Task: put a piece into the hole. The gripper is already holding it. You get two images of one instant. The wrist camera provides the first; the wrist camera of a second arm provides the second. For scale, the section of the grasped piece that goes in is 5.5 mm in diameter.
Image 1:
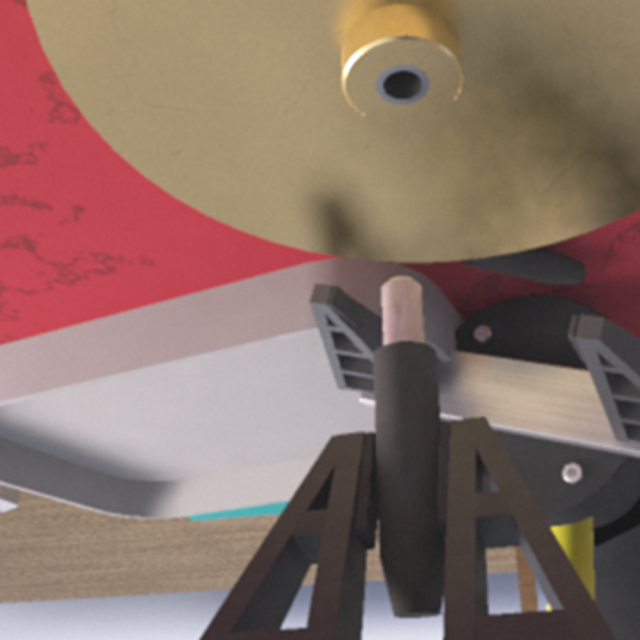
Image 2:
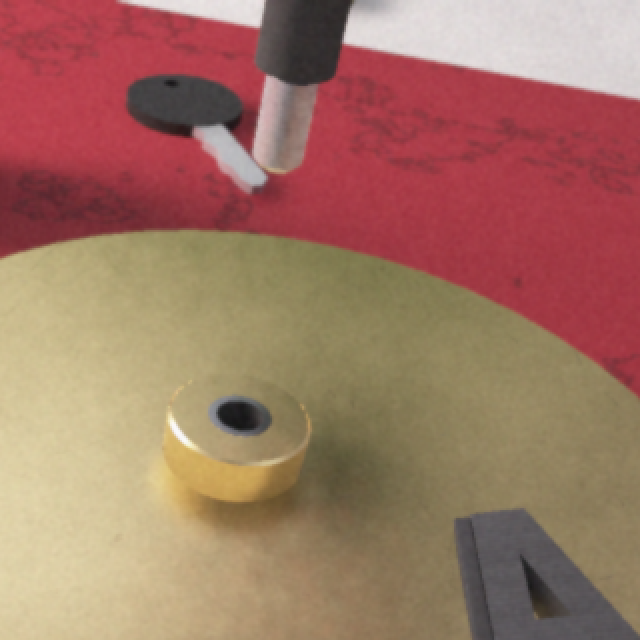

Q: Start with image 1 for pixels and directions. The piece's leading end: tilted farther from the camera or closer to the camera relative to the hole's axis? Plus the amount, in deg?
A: closer, 0.1°
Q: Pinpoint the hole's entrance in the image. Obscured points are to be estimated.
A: (402, 85)
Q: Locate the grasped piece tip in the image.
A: (401, 283)
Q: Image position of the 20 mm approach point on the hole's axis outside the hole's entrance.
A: (407, 190)
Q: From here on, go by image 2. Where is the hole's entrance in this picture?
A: (239, 415)
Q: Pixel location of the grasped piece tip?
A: (276, 164)
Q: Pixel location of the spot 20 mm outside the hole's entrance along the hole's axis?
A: (266, 286)
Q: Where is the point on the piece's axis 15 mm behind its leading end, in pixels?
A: (302, 27)
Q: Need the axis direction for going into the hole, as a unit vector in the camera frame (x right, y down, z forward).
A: [-0.10, 0.73, 0.68]
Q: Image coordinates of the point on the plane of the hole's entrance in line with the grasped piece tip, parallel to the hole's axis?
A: (228, 412)
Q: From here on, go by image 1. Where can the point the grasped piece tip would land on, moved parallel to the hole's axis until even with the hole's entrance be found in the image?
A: (392, 86)
